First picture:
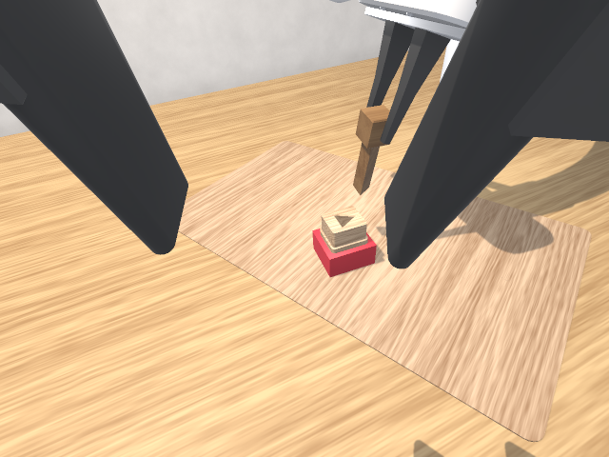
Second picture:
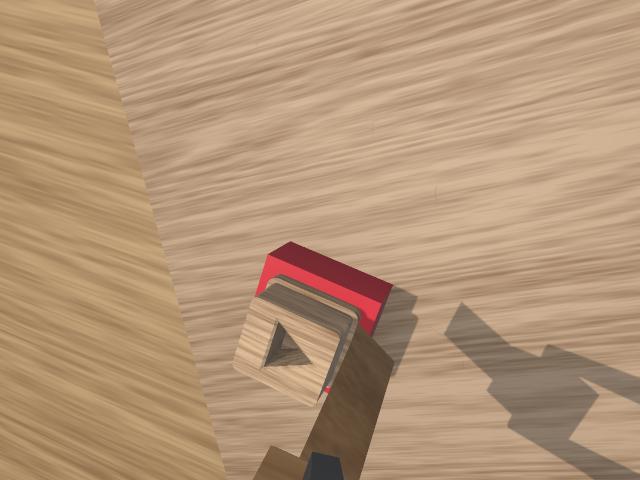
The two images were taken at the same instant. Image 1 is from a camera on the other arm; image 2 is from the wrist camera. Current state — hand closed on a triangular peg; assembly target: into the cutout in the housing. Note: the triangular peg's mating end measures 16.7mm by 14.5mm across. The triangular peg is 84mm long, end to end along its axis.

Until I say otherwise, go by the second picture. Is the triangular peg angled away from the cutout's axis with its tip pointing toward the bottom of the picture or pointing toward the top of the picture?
up
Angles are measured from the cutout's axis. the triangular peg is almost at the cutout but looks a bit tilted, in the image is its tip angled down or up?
its tip is angled up.
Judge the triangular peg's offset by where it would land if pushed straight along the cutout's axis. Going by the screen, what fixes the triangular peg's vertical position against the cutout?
Bring it lower
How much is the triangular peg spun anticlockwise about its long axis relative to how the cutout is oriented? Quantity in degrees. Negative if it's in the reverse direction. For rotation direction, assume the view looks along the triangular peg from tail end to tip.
1
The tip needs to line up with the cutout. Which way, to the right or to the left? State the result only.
left
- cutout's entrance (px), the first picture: (343, 219)
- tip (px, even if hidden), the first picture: (360, 190)
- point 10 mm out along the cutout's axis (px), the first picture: (343, 210)
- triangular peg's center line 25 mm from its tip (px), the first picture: (365, 170)
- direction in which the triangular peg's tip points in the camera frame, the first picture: [-0.05, 0.65, 0.76]
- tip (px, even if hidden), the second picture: (366, 348)
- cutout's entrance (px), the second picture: (283, 352)
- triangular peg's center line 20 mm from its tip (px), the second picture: (351, 388)
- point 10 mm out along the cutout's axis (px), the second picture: (273, 363)
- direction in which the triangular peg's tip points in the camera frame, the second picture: [0.30, -0.38, 0.87]
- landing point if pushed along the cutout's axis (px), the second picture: (375, 334)
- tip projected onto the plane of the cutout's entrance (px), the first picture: (360, 200)
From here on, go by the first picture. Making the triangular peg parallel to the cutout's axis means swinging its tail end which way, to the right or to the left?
left
